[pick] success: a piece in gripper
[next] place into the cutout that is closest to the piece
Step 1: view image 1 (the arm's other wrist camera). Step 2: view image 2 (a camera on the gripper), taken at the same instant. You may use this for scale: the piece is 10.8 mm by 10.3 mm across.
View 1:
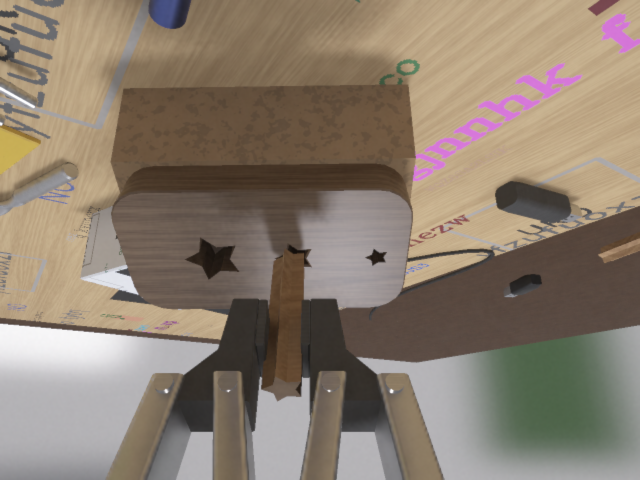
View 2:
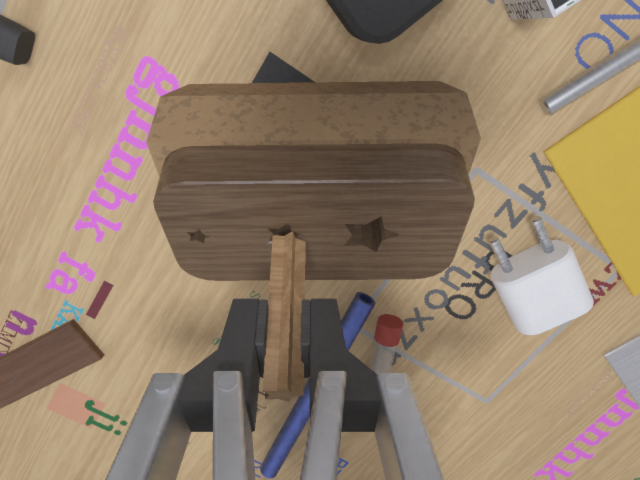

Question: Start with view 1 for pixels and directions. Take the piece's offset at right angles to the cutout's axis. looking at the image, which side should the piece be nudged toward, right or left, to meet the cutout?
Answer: right
